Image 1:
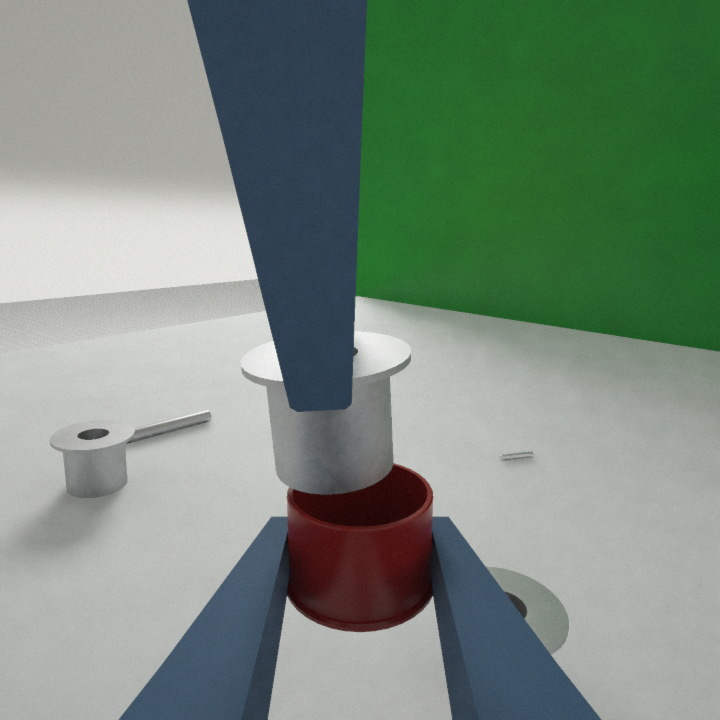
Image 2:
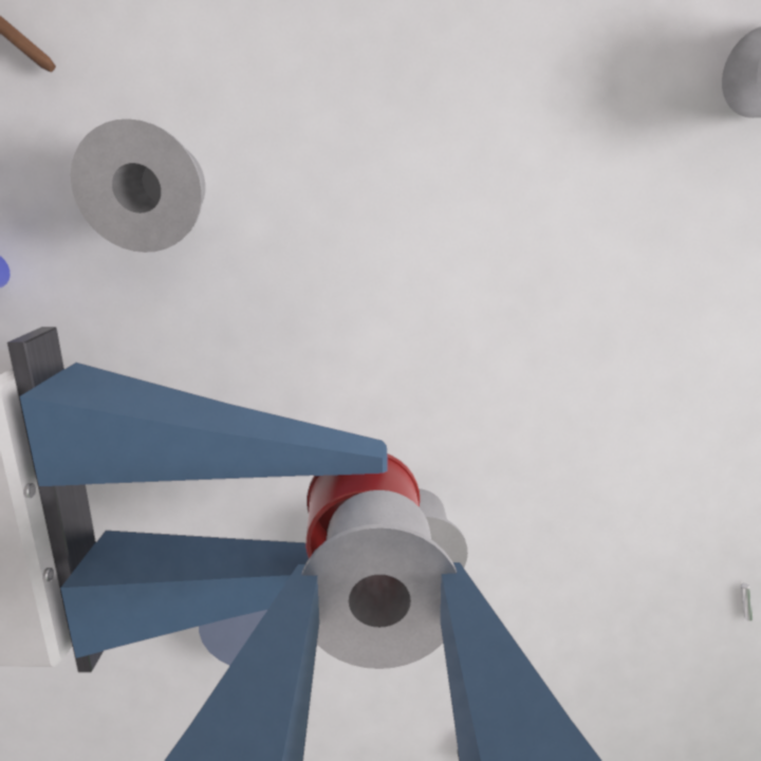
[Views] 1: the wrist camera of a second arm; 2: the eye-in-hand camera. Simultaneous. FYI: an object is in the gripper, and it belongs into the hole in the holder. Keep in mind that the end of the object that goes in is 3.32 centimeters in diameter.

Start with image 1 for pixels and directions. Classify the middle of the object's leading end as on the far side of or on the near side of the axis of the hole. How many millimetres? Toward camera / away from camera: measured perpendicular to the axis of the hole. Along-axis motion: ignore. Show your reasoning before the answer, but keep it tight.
Image 1: leading end at (334, 462), hole at (359, 489)
Image 2: leading end at (379, 536), hole at (365, 543)
Let g be the gap along the axis, d the offset away from image 1's camera, and s the offset to the right in image 1
s ≈ -7.0 mm
In image 1 it looks 7.4 mm out along the axis: 0.88 g + 0.47 d + 0.01 s = 7.4
In image 2 it looks 4.4 mm across the axis (right is positive): 1.0 d - 0.02 s = 4.4
Solving: g = 6.2 mm, d = 4.3 mm
=> 4.3 mm to the far side
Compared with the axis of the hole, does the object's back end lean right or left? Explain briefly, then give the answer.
Leading end at (334, 462)
10 mm back along its center line: (332, 430)
If it were straight, that would be at (334, 429)
The difference has a component of 2.0 px left
At about 3.6 px/mm, that's 2.0 / 3.6 = 0.6 mm
Its back end leans asin(0.6 / 10) = 3° that way, so its leading end points right
=> left
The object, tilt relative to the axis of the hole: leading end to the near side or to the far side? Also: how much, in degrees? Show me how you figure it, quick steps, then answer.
Leading end at (334, 462)
10 mm back along its center line: (332, 430)
If it were straight, that would be at (334, 429)
The difference has a component of 0.7 px to the near side
At about 1.37 px/mm, that's 0.7 / 1.37 = 0.5 mm
Its back end leans asin(0.5 / 10) = 3° that way, so its leading end points to the far side
=> 3 deg to the far side
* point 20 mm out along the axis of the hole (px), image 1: (359, 422)
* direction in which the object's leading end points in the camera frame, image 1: [0.06, 0.95, 0.30]
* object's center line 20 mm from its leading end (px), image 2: (379, 573)
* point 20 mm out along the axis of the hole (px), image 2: (368, 583)
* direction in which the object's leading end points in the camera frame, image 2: [-0.01, -0.28, 0.96]
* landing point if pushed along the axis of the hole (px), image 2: (377, 525)
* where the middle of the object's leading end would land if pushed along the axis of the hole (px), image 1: (335, 482)
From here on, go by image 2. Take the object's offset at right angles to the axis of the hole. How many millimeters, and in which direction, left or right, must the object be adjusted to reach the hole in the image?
4.5 mm, left
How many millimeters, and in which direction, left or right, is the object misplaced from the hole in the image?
4.5 mm, right
